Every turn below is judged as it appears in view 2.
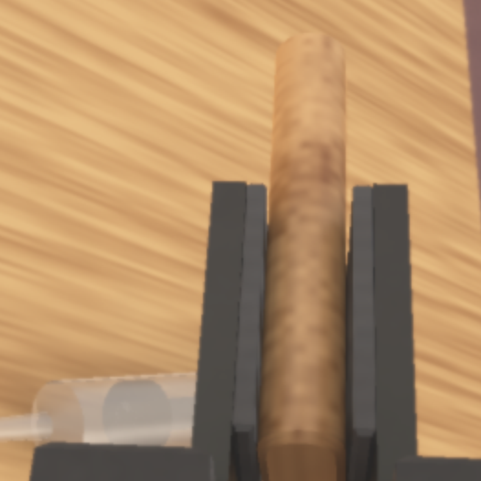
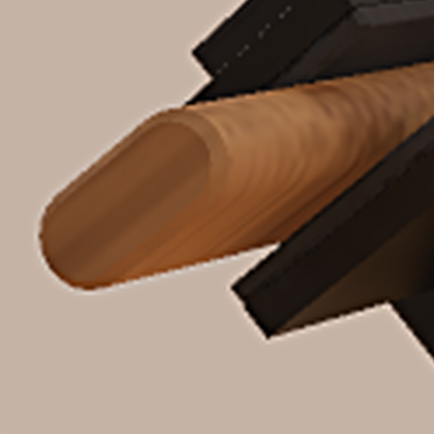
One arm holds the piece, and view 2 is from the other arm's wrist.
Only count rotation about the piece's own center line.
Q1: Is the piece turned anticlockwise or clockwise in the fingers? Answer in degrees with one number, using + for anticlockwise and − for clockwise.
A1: -3

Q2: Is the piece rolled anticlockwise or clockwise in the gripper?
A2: clockwise
